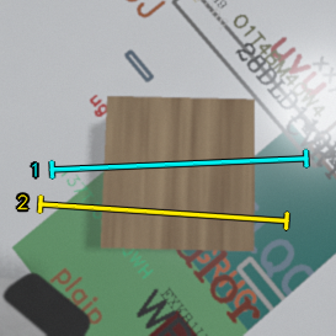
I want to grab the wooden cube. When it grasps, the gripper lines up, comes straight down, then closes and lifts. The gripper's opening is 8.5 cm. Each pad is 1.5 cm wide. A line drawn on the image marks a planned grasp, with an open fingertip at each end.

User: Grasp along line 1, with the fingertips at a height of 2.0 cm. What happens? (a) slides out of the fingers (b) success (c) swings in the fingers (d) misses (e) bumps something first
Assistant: b
